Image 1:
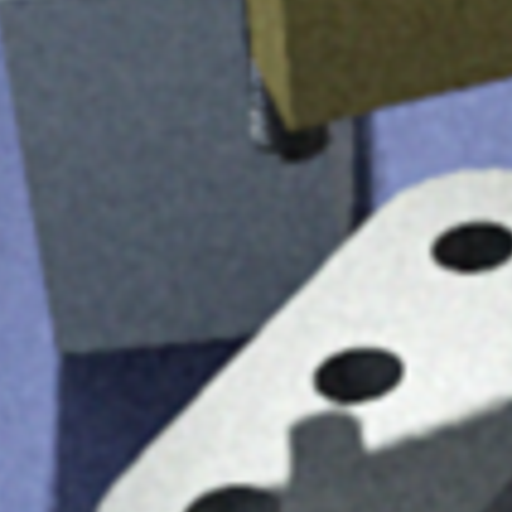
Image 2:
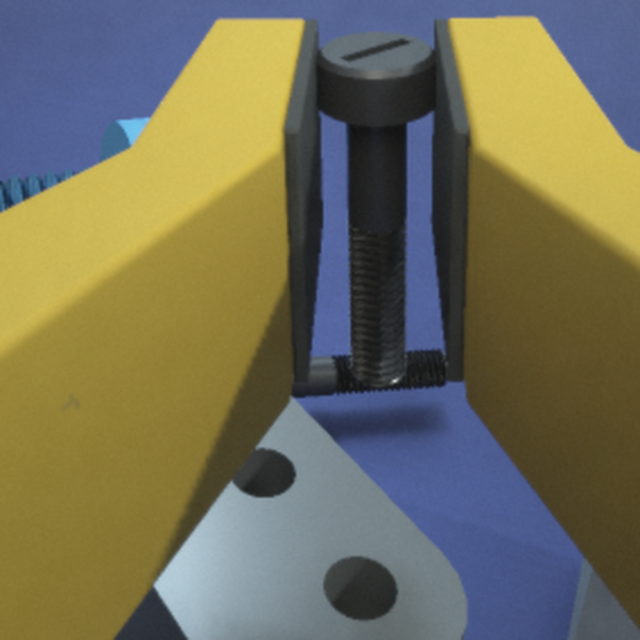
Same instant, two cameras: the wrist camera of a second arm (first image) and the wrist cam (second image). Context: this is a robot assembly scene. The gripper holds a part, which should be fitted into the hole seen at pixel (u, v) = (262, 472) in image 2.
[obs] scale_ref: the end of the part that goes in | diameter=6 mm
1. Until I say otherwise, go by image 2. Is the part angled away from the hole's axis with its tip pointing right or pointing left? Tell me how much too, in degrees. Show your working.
Tip at x=378, y=370
30 mm back along its center line: x=376, y=107
If it were straight, that would be at x=417, y=109
The difference has a component of 40.7 px left
At about 10.55 px/mm, that's 40.7 / 10.55 = 3.9 mm
Its upper end leans asin(3.9 / 30) = 7° that way, so its tip points right
=> 7° right

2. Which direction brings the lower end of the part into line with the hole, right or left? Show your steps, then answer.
Tip at x=378, y=370, hole at x=262, y=472
Gap along the axis ≈ 15.2 mm
Pushed straight in, it lands at x=361, y=483
Its miss has a component of 99.0 px right
Scale that way ≈ 9.1 px/mm
Offset = 99.0 / 9.1 = 10.9 mm
=> Left

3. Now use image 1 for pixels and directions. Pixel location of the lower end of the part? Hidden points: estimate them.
x=294, y=139

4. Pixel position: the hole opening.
x=358, y=375

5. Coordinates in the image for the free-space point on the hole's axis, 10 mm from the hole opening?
x=345, y=270

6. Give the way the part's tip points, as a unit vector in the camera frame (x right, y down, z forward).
[-0.06, 0.80, 0.60]

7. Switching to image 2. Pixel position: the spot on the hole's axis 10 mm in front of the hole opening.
x=270, y=398

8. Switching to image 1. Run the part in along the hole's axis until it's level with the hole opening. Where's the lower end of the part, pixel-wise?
x=314, y=297
